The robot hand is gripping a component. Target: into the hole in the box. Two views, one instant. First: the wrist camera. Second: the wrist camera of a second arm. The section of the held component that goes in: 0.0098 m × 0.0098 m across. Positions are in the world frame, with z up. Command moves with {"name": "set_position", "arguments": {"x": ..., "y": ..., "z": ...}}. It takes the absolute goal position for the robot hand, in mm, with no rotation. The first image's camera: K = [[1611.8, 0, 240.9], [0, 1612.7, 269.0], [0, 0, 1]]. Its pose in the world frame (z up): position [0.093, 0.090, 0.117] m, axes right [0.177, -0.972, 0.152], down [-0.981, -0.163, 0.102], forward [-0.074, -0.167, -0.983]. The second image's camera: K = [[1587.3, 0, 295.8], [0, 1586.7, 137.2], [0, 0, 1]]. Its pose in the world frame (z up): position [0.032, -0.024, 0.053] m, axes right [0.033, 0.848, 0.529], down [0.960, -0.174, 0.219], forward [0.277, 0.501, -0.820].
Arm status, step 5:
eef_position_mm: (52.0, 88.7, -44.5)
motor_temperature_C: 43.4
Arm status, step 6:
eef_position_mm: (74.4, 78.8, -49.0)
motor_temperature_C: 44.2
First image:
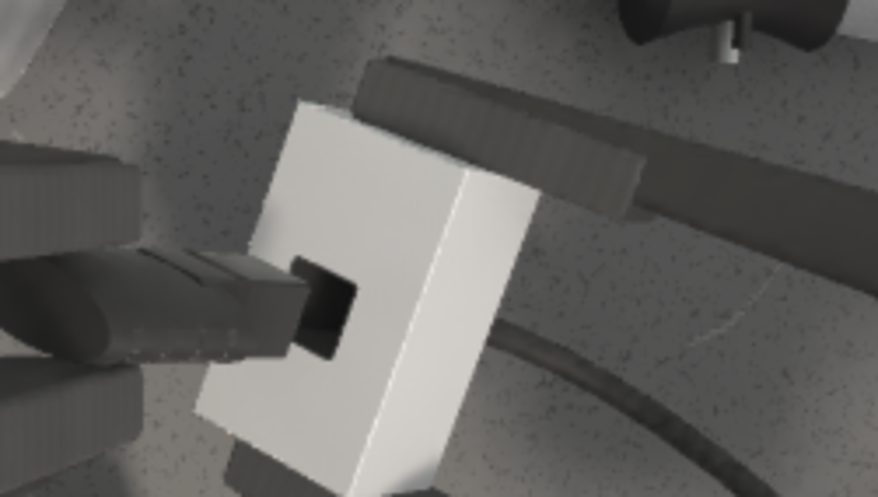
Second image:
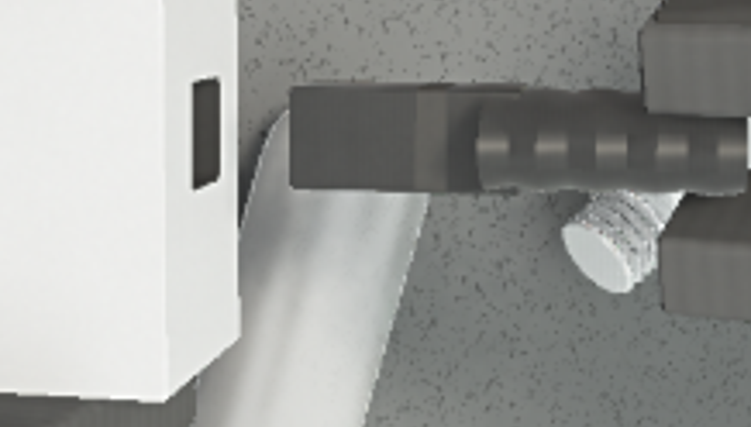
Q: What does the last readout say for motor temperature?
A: 44.2 C

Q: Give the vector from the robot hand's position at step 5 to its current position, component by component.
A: (22.4, -9.9, -4.5)

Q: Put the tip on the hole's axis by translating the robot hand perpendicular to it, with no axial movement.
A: {"name": "set_position", "arguments": {"x": 74.4, "y": 78.8, "z": -49.0}}
